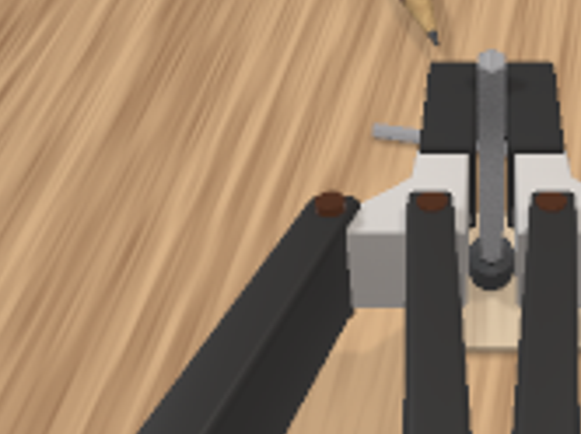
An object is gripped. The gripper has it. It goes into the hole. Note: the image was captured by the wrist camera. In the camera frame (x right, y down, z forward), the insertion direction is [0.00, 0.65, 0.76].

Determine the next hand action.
It's lined up and straight, so slide it straight in.
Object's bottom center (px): [491, 252]
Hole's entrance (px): [491, 253]
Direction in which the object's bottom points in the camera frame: [0.00, 0.65, 0.76]
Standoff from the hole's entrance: 0.2 mm
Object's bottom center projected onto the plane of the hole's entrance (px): [491, 253]
